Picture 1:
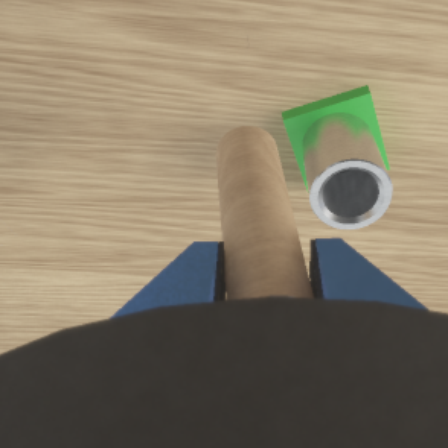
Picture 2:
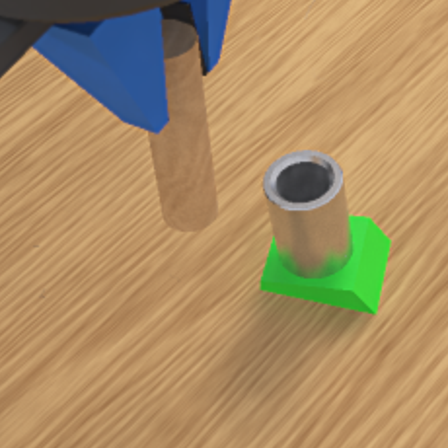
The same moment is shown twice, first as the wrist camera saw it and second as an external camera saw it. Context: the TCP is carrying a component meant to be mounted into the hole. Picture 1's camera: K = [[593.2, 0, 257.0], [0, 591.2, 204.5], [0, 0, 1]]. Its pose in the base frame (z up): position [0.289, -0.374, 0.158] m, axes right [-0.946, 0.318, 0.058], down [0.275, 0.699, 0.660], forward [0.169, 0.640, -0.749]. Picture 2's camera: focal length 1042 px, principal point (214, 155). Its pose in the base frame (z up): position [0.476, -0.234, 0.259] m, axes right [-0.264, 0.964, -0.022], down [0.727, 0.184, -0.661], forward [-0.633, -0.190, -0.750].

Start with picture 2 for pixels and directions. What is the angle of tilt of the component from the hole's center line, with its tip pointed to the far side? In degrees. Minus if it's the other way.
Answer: -1.5
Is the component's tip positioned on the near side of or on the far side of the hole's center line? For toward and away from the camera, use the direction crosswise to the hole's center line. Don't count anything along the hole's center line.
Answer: near side
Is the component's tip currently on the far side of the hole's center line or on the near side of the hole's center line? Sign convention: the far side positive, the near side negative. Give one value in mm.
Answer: -8.6
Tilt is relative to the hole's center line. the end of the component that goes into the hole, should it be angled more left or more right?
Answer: right
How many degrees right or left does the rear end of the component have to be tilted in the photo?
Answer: 6.1° left.
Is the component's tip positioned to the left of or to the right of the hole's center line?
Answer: left
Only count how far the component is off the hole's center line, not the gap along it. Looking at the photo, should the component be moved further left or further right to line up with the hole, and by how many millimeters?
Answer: Further right, 31.6 mm
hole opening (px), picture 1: (351, 196)
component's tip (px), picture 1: (246, 153)
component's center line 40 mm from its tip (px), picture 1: (263, 259)
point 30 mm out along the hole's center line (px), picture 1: (369, 264)
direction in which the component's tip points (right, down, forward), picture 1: [-0.09, -0.58, 0.81]
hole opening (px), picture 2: (302, 178)
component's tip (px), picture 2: (190, 211)
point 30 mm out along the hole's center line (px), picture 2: (287, 100)
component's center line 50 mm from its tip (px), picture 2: (168, 64)
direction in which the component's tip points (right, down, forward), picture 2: [0.09, 0.72, 0.69]
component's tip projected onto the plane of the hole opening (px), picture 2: (196, 229)
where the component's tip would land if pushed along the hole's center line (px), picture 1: (247, 139)
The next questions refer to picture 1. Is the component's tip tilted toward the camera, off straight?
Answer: Yes.
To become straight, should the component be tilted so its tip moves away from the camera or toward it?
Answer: It should be tilted so its tip moves away from the camera.
